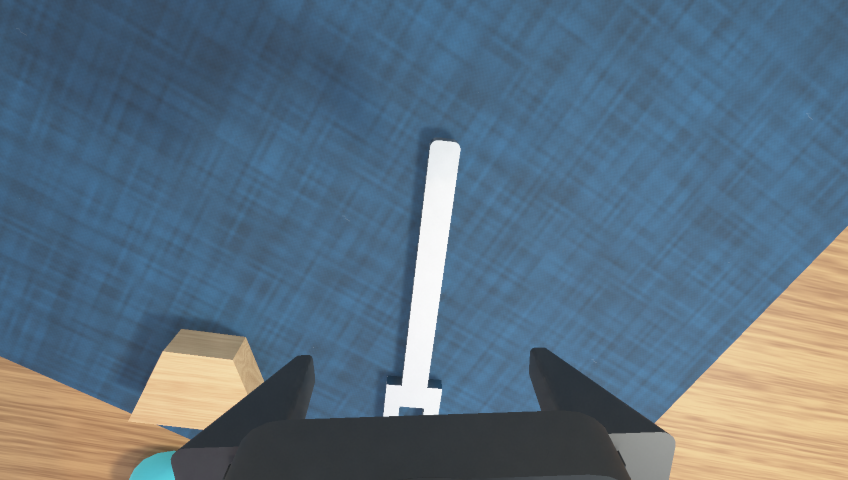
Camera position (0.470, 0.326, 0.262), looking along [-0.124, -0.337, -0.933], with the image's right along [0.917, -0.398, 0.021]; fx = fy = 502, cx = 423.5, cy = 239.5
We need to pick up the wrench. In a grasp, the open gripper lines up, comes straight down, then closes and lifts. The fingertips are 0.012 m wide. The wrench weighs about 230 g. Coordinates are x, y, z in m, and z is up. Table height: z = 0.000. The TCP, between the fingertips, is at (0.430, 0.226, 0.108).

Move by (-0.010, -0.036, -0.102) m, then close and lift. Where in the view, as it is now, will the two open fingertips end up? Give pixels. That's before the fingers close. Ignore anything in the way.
(360, 315) and (495, 311)

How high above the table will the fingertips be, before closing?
0.006 m

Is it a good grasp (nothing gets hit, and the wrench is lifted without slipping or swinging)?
Yes.

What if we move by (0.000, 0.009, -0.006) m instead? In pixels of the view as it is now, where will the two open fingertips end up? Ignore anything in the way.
(306, 340) and (518, 333)

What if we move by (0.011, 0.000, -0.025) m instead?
(349, 321) and (540, 315)

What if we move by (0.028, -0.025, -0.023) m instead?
(413, 358) and (600, 351)
